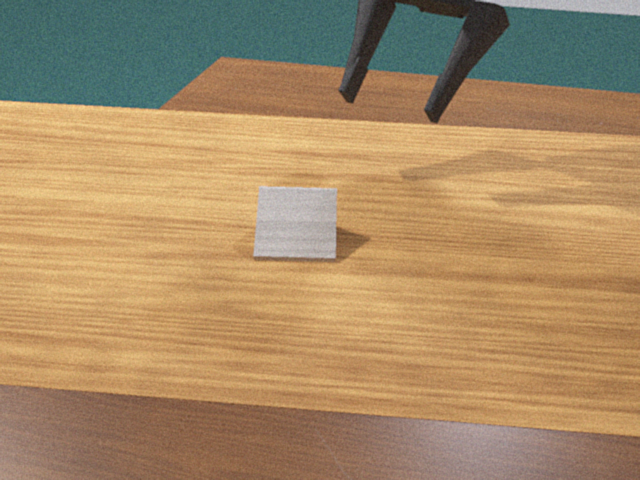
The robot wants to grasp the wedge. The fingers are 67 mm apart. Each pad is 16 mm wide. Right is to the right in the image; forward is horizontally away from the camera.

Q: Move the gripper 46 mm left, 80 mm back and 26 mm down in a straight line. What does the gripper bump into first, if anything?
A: Nothing
